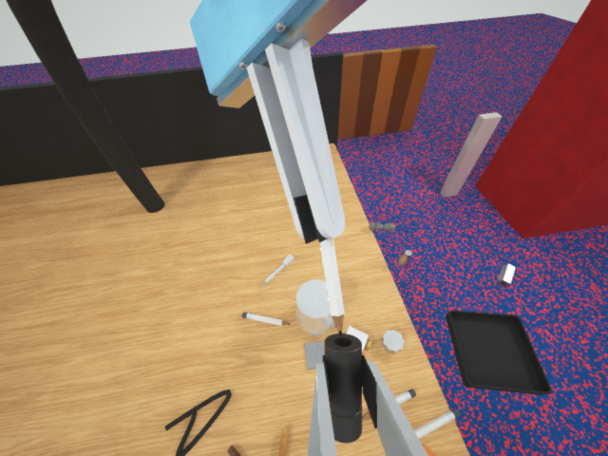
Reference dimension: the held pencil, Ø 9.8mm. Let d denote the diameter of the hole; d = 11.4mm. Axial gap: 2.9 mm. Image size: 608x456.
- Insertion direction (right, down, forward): [0.01, 1.00, 0.06]
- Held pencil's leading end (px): (340, 335)
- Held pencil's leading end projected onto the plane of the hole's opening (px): (340, 340)
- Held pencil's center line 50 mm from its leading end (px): (328, 257)
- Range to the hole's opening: 17.4 cm
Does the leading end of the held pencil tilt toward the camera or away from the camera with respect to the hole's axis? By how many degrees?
Toward, 2°
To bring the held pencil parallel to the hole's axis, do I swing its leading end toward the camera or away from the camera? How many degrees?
Away, 2°
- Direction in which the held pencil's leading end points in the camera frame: [0.15, 0.99, 0.01]
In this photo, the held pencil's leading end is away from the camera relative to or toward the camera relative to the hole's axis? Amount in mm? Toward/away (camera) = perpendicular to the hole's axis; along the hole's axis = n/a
Away, 2.1 mm
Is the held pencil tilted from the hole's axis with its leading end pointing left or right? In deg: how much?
Right, 8°
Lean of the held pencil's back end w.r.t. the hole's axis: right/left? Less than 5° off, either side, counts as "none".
Left
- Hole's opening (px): (342, 341)
